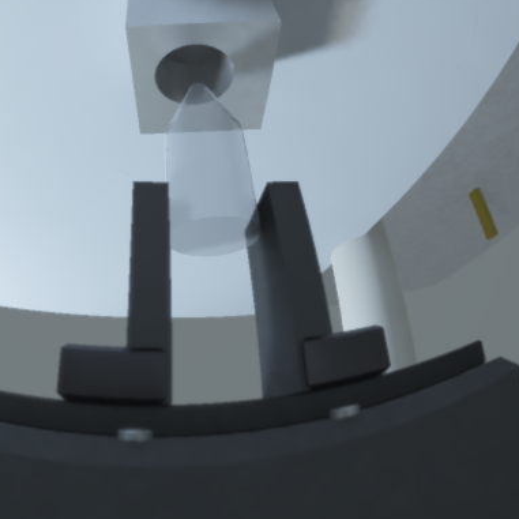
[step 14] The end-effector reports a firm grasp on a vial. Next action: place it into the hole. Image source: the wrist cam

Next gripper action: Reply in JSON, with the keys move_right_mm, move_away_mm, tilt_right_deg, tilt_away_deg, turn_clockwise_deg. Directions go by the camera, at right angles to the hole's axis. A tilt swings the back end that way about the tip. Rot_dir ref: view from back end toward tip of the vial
{"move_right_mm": -0.5, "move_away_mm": -0.4, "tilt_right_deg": 0, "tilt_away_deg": 0, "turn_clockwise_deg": 0}
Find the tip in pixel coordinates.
[198, 89]
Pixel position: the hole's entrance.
[194, 76]
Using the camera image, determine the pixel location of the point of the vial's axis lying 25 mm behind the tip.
[205, 151]
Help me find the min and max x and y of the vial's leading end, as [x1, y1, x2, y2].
[189, 83, 206, 95]
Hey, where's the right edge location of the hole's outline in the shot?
[234, 71]
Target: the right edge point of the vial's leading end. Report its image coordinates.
[206, 88]
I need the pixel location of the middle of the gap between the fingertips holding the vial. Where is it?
[211, 209]
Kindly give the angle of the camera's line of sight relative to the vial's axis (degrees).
43
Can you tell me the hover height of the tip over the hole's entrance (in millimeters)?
6
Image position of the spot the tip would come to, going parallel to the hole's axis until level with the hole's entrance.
[196, 77]
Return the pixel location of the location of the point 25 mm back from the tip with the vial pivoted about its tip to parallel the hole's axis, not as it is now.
[205, 152]
